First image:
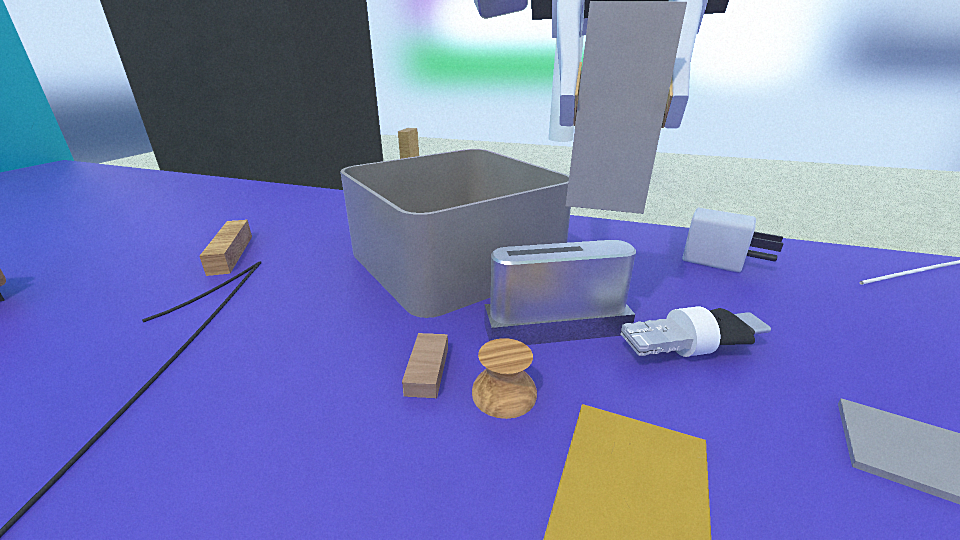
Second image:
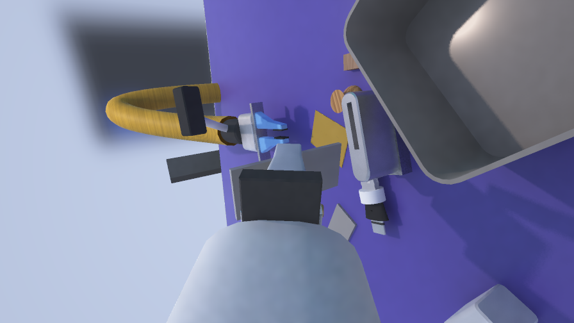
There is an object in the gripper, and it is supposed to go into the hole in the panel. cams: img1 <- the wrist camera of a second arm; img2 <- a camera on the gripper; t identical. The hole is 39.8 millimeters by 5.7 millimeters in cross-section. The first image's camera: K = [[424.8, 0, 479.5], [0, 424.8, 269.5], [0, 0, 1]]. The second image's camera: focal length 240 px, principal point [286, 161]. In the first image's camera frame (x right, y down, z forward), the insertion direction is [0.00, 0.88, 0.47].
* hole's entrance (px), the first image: [545, 250]
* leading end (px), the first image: [603, 209]
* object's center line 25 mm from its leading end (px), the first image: [611, 158]
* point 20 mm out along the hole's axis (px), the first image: [548, 214]
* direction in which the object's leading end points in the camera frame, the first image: [-0.02, 0.89, 0.45]
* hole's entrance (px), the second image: [352, 126]
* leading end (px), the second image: [338, 164]
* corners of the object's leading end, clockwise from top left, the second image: [338, 142], [341, 143], [338, 185], [335, 183]
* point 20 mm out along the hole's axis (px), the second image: [334, 129]
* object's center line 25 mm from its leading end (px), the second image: [313, 172]
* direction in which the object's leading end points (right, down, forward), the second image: [0.86, -0.22, 0.45]
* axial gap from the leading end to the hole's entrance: 21.4 mm
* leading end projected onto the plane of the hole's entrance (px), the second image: [358, 159]
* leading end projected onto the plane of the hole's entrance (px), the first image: [598, 247]
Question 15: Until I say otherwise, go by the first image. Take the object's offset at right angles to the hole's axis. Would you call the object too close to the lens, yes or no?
No
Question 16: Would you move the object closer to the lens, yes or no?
Yes
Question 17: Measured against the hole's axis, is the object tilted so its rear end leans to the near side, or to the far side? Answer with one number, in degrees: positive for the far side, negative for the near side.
1.5
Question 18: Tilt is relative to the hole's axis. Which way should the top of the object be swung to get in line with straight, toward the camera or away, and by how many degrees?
Toward the camera, 1.5°
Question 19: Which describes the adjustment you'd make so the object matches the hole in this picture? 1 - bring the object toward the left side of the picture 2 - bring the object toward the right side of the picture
1
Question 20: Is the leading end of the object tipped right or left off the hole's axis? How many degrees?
1.1 degrees left
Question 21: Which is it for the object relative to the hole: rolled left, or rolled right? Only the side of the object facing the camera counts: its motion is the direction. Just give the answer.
left
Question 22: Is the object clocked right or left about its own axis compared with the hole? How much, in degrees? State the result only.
23.2 degrees left
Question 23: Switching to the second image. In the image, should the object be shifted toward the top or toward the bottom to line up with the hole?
Toward the top
